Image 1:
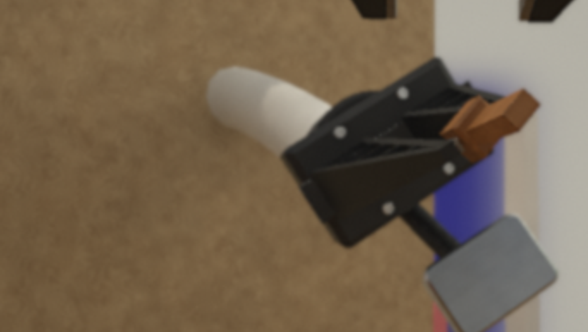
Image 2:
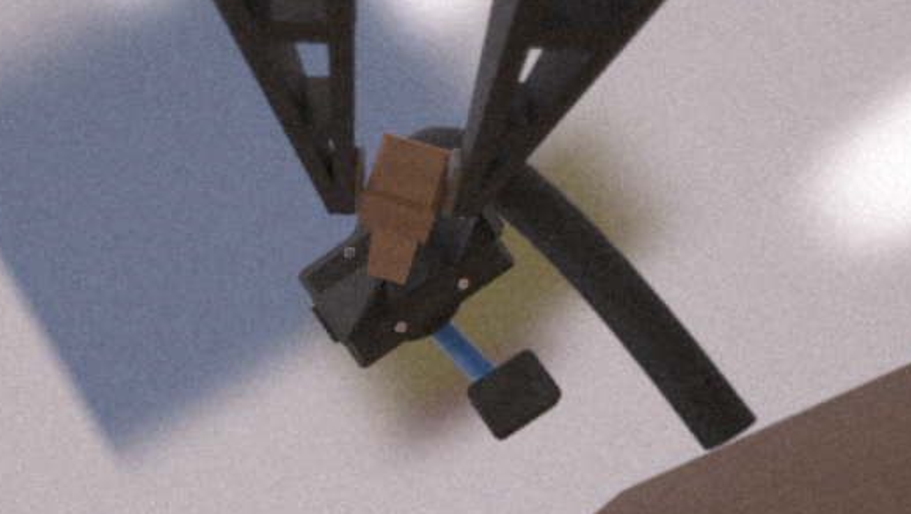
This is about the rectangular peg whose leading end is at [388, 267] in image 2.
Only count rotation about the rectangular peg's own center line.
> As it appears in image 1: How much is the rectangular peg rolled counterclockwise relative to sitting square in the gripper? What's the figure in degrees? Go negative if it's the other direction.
16
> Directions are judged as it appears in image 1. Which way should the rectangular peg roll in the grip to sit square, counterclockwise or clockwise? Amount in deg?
clockwise, 16°
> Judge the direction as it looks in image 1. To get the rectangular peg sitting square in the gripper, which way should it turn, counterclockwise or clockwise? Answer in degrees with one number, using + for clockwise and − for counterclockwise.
16
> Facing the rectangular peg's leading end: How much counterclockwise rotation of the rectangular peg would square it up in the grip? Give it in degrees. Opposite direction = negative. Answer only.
-16
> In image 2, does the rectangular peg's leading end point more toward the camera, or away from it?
away
